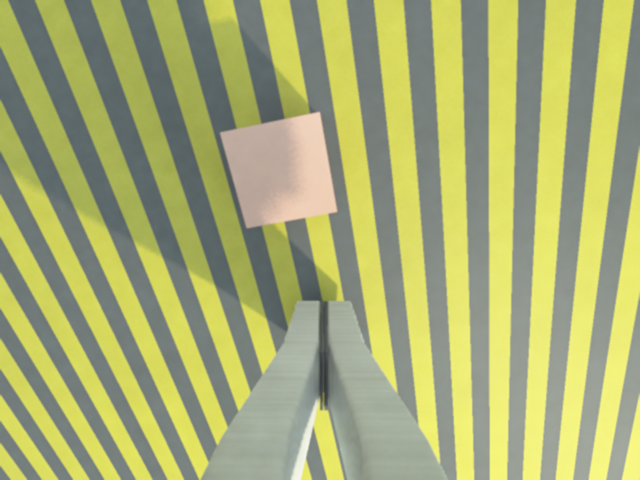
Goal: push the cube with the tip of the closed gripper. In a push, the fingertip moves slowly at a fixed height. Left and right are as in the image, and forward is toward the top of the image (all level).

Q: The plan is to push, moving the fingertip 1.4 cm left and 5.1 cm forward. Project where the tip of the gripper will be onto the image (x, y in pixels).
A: (282, 193)

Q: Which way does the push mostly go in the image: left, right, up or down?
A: up

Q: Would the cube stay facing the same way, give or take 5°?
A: No

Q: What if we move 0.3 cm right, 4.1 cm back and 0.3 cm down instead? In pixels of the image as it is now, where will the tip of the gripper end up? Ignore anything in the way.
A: (329, 403)

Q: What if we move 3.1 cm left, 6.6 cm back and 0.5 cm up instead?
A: (251, 460)
